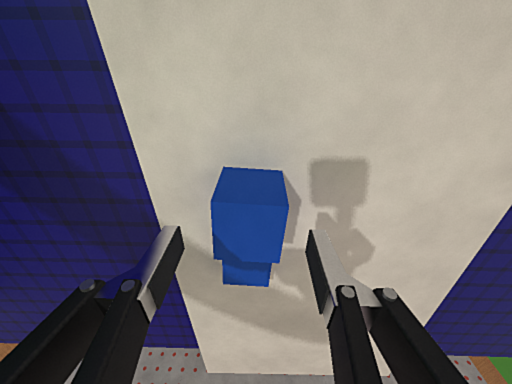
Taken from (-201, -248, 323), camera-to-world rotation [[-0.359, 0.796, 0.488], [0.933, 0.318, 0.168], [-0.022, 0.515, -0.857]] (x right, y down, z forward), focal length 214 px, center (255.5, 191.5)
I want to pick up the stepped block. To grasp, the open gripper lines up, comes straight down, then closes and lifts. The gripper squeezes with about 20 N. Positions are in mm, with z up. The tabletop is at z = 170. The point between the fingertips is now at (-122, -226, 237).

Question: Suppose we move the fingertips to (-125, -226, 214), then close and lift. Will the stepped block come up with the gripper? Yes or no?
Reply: Yes

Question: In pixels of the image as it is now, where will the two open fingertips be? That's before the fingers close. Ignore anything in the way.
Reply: (194, 207) and (302, 210)

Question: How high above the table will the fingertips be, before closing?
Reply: 44 mm

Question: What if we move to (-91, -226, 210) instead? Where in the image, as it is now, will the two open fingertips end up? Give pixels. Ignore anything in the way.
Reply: (186, 241) and (279, 243)
